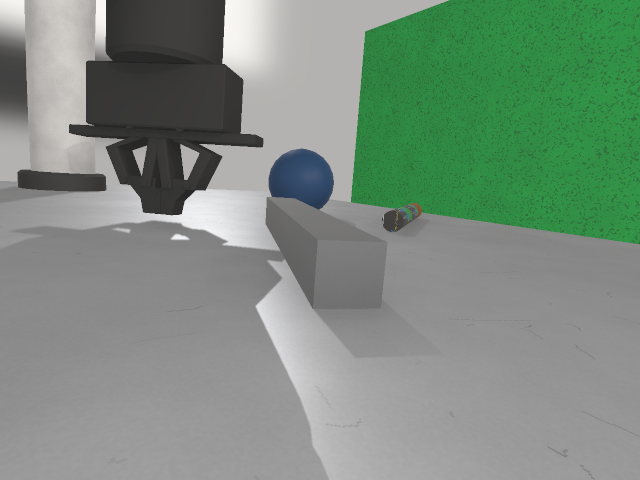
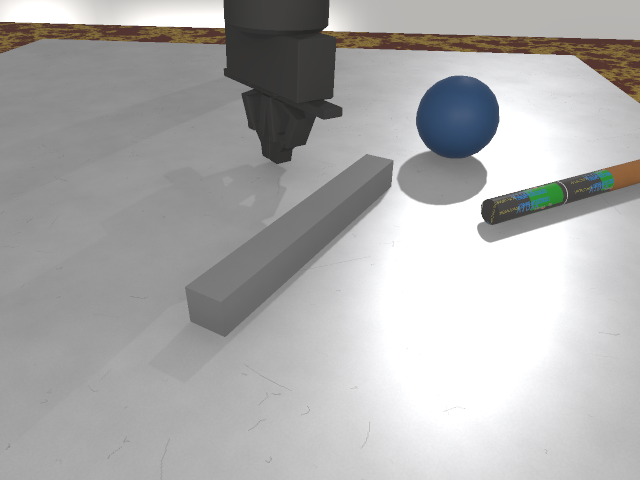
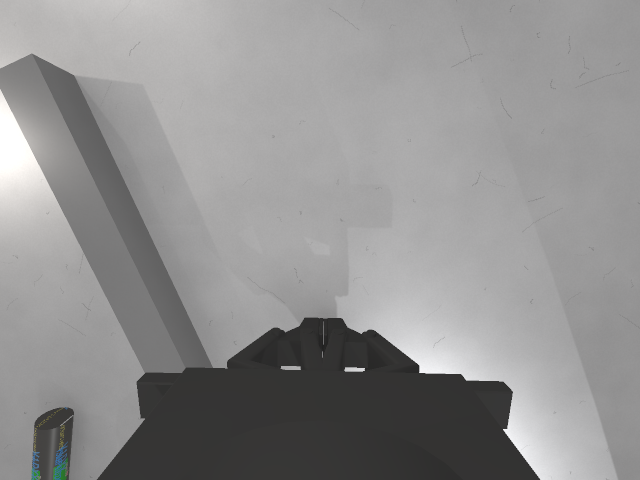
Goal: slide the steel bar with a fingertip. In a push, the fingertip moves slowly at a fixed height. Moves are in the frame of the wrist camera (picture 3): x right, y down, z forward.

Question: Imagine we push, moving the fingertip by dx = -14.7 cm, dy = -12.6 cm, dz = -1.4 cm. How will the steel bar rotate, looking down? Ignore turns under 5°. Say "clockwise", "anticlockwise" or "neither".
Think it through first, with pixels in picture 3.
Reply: The push goes from [323, 328] to [23, 81].
In picture 3, it goes mostly left.
The center of mass is at [121, 248]. Projected to the push's height, it's at [128, 247].
The push's line passes above the center of mass.
Pushing left, above the center of mass, turns it counterclockwise.
Answer: anticlockwise
